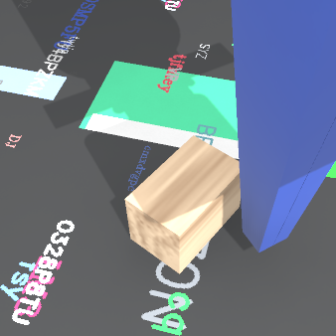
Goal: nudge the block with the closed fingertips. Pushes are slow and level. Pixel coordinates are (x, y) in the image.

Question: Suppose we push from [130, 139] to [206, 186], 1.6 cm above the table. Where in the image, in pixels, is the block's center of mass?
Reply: [186, 203]

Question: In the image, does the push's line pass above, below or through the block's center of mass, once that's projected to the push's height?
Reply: Above it

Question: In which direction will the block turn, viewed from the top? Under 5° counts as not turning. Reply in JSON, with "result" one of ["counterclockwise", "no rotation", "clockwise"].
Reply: {"result": "clockwise"}
